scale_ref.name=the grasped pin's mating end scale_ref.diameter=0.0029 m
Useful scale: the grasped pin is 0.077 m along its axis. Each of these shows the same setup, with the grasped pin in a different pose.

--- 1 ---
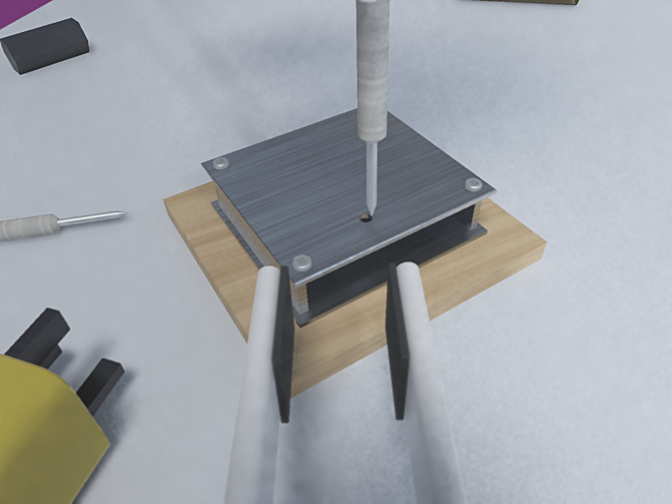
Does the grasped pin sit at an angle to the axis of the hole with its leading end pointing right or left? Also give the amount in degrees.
right, 1 degree
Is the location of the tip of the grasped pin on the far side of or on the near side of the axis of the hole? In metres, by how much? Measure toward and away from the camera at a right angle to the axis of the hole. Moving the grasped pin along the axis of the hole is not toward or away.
near side, 0.0006 m
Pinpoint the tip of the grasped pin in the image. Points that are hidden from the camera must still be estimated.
[371, 215]
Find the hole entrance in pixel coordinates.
[365, 218]
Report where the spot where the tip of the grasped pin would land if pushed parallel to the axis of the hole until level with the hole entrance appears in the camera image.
[371, 219]
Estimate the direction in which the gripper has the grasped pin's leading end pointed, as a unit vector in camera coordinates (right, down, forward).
[0.04, 0.75, 0.66]

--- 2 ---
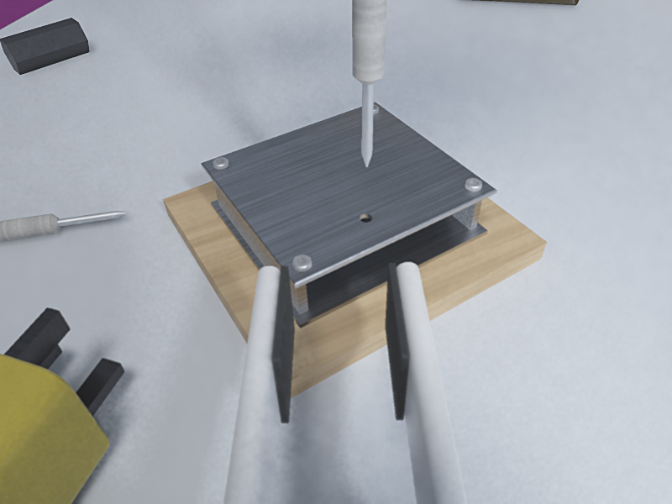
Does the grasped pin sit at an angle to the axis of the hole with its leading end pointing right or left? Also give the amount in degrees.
0 degrees
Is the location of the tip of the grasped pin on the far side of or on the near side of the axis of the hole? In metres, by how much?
0.0000 m
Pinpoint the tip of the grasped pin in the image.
[366, 166]
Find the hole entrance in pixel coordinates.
[365, 218]
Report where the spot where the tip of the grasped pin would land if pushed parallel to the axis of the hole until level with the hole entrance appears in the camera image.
[365, 218]
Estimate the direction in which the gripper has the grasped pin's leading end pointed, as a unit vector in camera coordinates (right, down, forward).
[0.03, 0.71, 0.71]

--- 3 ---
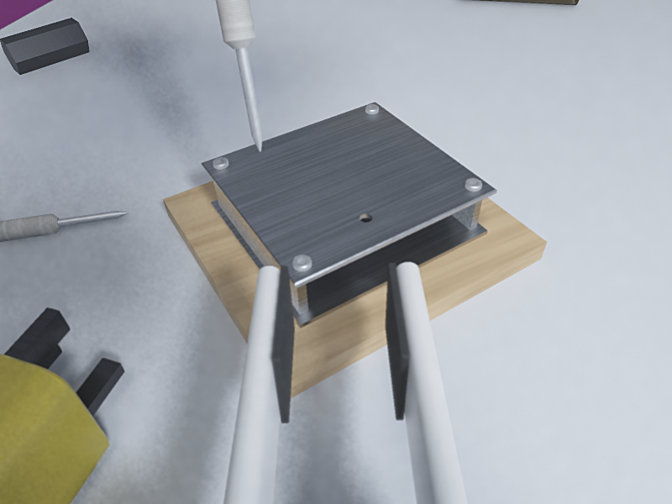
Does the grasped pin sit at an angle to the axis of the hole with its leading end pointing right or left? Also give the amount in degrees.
right, 4 degrees
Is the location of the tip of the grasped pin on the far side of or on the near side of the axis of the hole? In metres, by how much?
near side, 0.0031 m
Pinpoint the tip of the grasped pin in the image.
[260, 151]
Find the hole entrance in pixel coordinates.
[365, 218]
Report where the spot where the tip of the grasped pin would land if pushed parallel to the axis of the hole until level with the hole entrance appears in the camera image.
[272, 230]
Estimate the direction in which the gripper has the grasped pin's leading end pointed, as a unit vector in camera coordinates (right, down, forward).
[0.12, 0.90, 0.42]

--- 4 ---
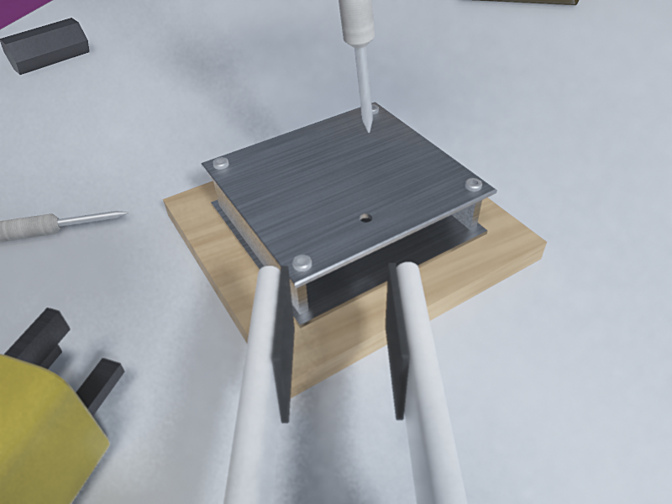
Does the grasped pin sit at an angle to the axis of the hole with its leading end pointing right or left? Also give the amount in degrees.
right, 6 degrees
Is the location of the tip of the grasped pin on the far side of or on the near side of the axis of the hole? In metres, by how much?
far side, 0.0072 m
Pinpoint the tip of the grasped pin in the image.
[368, 132]
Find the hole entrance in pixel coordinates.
[365, 218]
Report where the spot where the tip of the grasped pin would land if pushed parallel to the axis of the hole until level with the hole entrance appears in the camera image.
[367, 203]
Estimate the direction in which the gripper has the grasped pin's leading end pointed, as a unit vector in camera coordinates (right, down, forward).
[0.13, 0.68, 0.72]

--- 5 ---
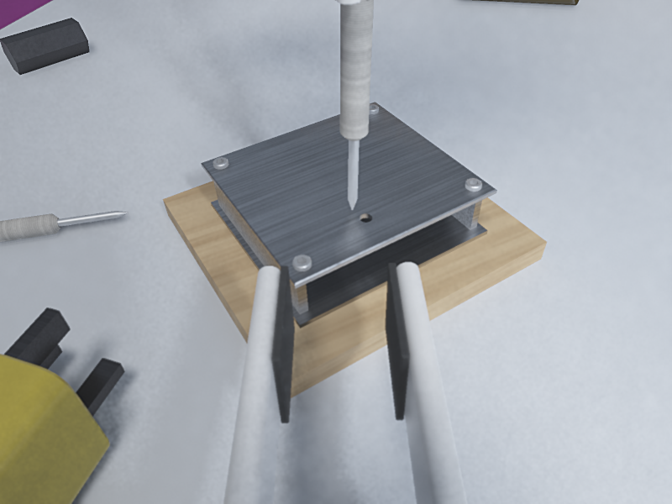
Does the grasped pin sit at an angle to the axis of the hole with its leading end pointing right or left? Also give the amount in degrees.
left, 1 degree
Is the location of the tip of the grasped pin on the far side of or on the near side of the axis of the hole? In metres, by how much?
far side, 0.0031 m
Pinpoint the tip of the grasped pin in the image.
[352, 209]
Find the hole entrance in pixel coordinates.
[365, 218]
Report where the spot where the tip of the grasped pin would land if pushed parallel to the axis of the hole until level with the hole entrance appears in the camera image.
[352, 211]
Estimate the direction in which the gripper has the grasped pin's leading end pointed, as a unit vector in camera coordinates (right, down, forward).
[0.00, 0.72, 0.69]

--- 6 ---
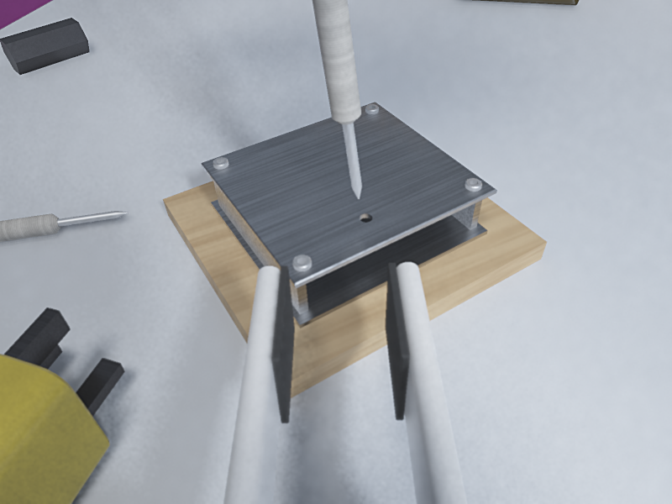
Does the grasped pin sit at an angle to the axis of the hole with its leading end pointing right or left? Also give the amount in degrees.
right, 7 degrees
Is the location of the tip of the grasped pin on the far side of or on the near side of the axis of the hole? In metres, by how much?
near side, 0.0014 m
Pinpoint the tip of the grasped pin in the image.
[358, 198]
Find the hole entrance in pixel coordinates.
[365, 218]
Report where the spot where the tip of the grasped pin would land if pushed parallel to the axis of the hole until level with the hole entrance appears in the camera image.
[358, 221]
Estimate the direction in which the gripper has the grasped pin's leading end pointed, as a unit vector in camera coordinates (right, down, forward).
[0.14, 0.72, 0.68]

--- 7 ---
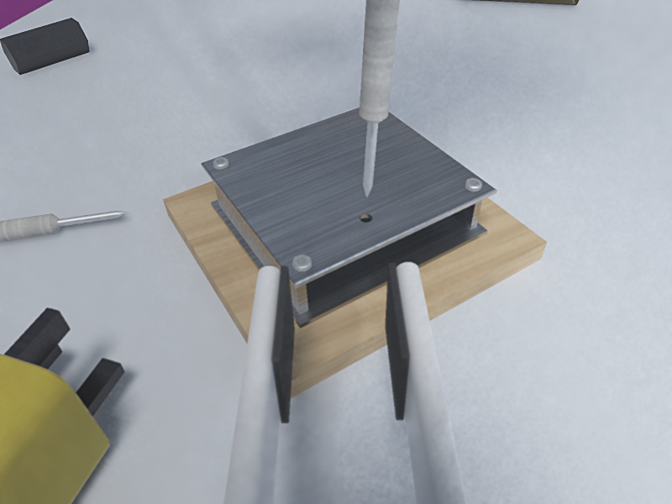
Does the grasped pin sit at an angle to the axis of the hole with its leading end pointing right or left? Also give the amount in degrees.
left, 3 degrees
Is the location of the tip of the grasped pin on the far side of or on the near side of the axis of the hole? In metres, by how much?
far side, 0.0029 m
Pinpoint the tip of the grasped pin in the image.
[366, 196]
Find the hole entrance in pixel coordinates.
[365, 218]
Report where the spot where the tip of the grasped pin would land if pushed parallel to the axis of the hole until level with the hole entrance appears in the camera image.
[366, 212]
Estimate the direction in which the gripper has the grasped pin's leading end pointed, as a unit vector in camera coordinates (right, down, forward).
[-0.03, 0.73, 0.68]

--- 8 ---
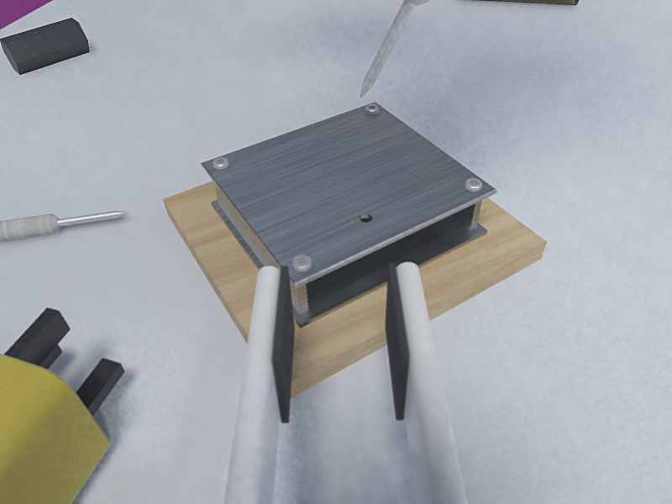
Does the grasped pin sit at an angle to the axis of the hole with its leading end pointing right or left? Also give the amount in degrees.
left, 26 degrees
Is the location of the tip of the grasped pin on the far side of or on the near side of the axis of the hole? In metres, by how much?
far side, 0.0029 m
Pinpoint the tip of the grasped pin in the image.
[360, 98]
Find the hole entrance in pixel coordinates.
[365, 218]
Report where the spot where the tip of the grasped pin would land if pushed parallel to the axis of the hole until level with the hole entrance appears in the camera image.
[359, 211]
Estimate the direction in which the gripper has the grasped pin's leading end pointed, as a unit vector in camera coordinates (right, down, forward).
[-0.42, 0.71, 0.56]
